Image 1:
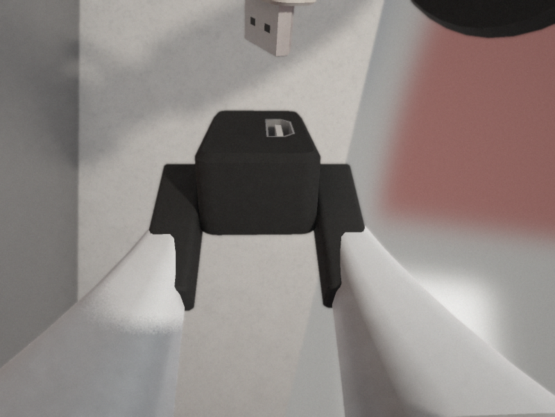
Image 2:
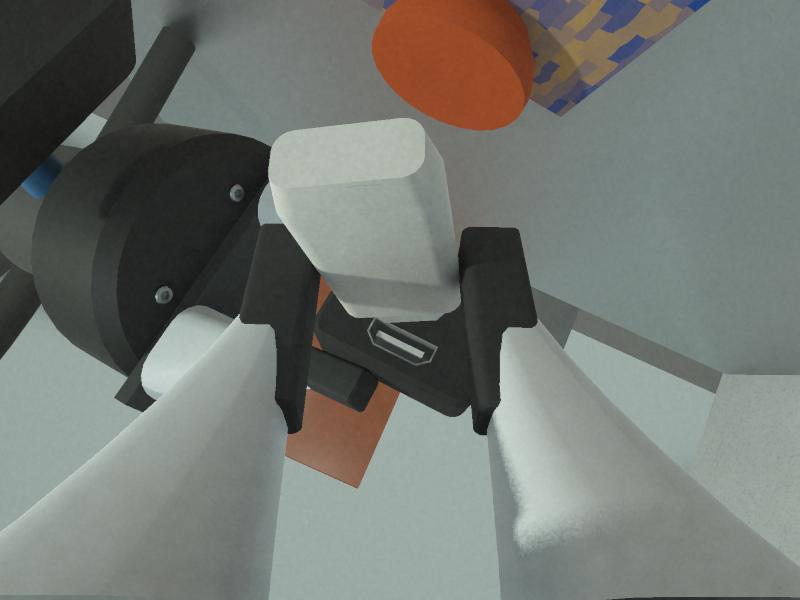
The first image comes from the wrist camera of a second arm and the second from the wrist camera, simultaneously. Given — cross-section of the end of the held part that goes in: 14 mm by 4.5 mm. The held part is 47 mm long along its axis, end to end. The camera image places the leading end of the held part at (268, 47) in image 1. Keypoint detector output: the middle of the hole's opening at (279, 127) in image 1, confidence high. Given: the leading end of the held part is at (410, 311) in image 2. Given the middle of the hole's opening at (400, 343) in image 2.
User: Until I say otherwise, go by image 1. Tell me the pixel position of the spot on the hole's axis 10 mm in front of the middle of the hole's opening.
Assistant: (280, 80)
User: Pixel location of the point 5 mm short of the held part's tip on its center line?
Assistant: (270, 20)
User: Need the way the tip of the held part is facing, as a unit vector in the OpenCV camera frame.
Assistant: [-0.07, 0.79, 0.60]
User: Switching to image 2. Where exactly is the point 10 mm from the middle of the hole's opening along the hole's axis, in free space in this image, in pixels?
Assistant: (401, 329)
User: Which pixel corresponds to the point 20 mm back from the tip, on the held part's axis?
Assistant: (391, 264)
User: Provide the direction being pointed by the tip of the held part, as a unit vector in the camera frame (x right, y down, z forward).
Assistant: [0.17, 0.38, 0.91]
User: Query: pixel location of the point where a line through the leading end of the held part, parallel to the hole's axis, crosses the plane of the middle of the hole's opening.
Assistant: (407, 334)
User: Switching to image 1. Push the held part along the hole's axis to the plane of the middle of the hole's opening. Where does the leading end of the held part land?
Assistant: (268, 126)
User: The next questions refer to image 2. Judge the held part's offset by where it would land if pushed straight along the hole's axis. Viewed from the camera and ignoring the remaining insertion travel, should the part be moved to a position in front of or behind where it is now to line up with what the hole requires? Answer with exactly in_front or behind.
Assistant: in_front
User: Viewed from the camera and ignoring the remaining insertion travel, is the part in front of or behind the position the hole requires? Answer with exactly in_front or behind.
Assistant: behind
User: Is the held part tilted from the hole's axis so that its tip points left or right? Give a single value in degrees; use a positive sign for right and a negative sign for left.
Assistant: 11
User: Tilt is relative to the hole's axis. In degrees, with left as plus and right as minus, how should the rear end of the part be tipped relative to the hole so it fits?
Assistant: -11°
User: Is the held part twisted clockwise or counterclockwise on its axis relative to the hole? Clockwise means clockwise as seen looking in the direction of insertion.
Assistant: counterclockwise
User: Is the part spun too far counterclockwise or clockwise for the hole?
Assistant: Counterclockwise
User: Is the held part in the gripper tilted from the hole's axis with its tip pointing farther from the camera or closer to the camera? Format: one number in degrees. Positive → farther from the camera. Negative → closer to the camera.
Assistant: -2
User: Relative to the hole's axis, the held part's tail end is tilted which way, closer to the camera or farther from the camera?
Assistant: farther
